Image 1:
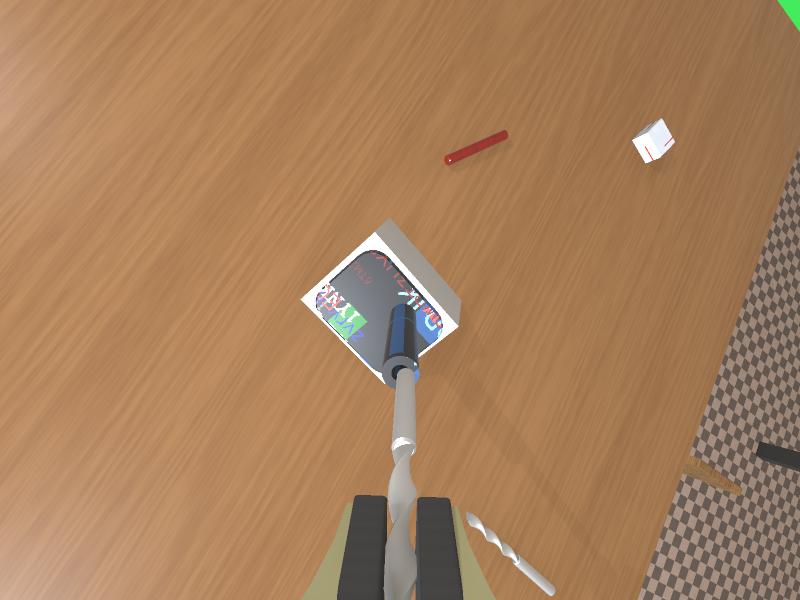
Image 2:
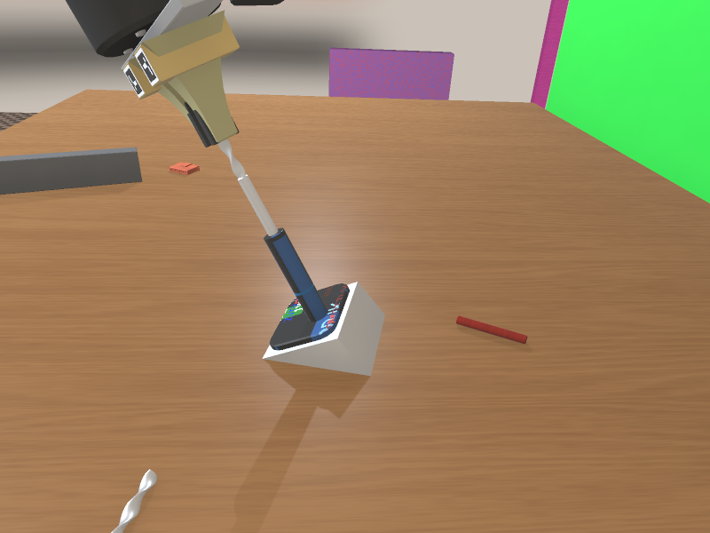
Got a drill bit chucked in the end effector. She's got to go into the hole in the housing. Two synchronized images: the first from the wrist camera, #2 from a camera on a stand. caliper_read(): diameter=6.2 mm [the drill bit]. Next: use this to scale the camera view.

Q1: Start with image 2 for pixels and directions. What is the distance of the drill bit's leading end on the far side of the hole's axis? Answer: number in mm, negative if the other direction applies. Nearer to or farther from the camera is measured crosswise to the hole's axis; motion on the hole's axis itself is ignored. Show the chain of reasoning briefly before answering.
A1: Image 2: leading end at (273, 234), hole at (273, 233)
Image 1: leading end at (405, 375), hole at (400, 373)
Let g be the gap along the axis, d the offset away from image 2's camera, and s the offset to the right in image 2
s ≈ 0.0 mm
In image 2 it looks -0.3 mm out along the axis: 0.97 g + 0.25 d = -0.3
In image 1 it looks 1.9 mm across the axis (right is positive): -0.95 d + 0.31 s = 1.9
Solving: g = 0.2 mm, d = -2.0 mm
Answer: -2.0
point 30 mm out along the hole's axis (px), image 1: (398, 427)
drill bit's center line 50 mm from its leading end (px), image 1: (402, 489)
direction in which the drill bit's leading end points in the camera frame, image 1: [0.03, -0.29, 0.96]
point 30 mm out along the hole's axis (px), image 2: (248, 188)
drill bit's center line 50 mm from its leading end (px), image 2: (230, 156)
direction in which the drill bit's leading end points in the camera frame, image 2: [0.41, 0.83, 0.37]
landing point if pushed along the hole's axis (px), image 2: (274, 234)
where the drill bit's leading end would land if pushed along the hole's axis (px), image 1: (405, 375)
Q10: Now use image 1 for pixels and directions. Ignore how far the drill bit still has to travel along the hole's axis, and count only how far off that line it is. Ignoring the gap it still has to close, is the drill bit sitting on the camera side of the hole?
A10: No
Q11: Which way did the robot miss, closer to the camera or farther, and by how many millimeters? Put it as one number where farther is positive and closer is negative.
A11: +0.7 mm
